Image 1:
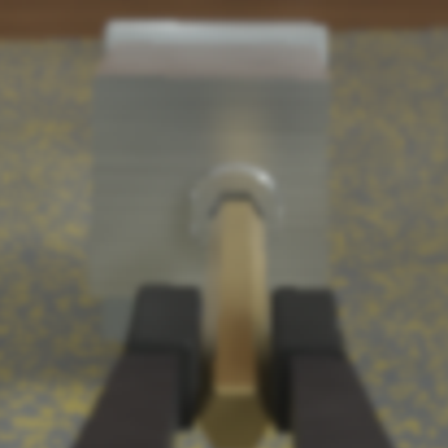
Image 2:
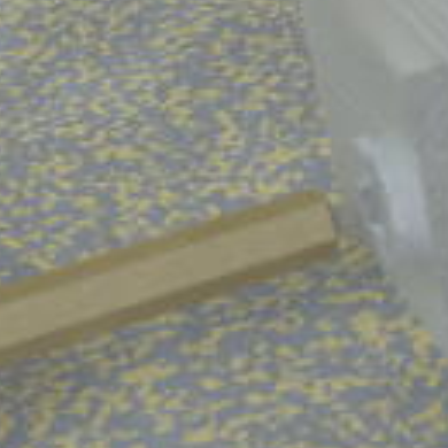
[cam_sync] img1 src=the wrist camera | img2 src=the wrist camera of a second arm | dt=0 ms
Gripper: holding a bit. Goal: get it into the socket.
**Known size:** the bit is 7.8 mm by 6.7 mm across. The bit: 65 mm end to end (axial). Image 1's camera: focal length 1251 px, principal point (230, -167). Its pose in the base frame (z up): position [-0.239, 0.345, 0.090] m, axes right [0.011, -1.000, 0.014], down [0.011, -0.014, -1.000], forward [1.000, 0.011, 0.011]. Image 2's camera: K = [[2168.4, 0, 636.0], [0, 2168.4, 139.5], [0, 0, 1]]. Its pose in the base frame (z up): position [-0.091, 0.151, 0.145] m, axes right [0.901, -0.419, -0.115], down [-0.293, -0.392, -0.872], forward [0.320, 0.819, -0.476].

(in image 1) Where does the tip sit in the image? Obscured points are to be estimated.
(236, 223)

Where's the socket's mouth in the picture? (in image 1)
(235, 214)

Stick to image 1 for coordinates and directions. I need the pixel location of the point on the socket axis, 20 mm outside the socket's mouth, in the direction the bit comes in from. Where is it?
(234, 256)

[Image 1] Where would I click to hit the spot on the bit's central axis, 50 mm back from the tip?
(235, 359)

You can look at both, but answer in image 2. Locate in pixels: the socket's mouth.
(371, 205)

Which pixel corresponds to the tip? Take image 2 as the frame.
(330, 220)

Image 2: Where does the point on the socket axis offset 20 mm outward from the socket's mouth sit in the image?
(187, 264)

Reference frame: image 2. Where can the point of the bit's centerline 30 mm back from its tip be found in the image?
(45, 312)

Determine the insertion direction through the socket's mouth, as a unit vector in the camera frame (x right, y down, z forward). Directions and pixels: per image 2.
[0.90, -0.29, 0.32]

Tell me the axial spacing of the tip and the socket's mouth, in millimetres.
4.7 mm

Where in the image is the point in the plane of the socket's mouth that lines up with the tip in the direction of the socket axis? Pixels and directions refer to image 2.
(372, 206)

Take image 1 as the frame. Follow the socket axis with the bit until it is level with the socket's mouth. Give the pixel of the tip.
(237, 214)
